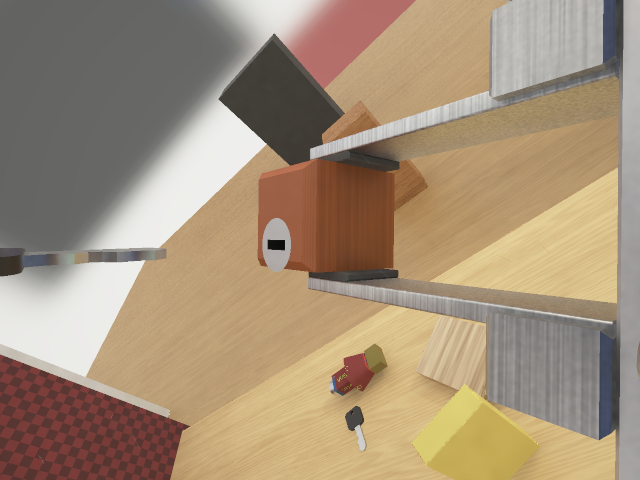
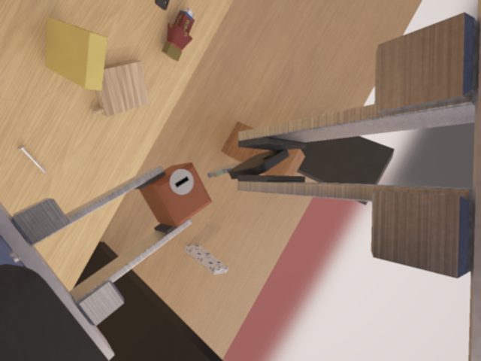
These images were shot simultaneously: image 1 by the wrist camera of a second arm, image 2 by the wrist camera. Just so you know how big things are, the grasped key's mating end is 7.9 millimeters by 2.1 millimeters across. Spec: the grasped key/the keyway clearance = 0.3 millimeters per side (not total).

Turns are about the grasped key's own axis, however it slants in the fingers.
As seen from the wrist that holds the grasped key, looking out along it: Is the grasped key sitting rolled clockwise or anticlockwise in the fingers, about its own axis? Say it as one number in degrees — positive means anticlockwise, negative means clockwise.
27
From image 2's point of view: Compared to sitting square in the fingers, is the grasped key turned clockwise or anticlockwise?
anticlockwise
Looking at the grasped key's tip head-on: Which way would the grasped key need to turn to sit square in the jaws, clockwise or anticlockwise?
anticlockwise
